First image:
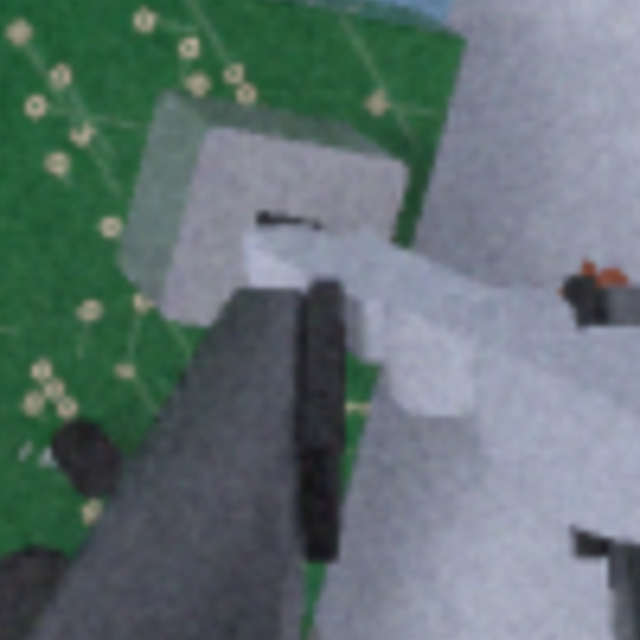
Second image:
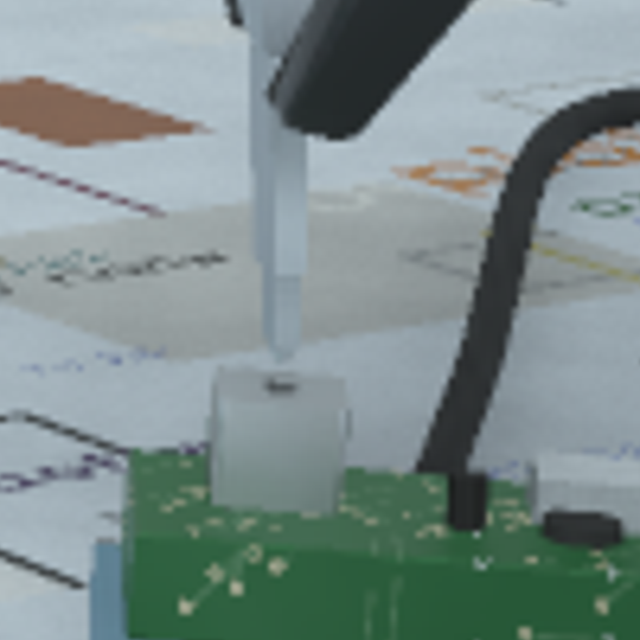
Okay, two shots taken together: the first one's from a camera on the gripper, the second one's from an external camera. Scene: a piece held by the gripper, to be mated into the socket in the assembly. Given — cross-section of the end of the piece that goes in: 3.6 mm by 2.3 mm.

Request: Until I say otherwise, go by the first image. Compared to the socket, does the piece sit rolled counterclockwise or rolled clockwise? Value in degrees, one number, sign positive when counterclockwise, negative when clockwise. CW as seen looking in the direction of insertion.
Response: 15
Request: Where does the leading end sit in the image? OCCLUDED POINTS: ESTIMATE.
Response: [262, 241]
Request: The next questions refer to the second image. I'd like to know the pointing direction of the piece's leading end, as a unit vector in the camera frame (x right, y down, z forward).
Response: [0.00, 0.95, 0.32]
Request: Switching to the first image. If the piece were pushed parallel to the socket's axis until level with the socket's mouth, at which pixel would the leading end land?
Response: [246, 227]
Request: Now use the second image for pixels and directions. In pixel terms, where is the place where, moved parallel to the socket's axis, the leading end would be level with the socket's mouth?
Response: [279, 394]
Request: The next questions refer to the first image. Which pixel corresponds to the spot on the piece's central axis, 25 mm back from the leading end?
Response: [415, 317]
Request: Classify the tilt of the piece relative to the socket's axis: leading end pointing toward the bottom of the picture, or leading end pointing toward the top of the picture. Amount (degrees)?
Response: 7 deg down
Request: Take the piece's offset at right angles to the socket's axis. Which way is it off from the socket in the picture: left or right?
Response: Left
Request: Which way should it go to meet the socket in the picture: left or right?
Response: Right
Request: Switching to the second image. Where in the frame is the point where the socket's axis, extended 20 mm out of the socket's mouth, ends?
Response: [303, 164]
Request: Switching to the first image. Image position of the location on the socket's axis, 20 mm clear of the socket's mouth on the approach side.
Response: [405, 343]
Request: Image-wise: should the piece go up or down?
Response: Down
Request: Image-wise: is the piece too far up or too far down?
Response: Too far up
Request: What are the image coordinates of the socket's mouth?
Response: [285, 240]
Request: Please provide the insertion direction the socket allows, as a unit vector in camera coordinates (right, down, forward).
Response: [-0.37, -0.25, 0.89]
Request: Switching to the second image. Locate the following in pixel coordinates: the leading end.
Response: [282, 360]
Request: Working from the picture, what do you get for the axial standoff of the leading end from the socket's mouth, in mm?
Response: 3.1
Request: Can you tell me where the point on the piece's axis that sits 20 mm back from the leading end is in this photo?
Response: [278, 135]
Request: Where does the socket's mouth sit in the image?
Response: [281, 388]
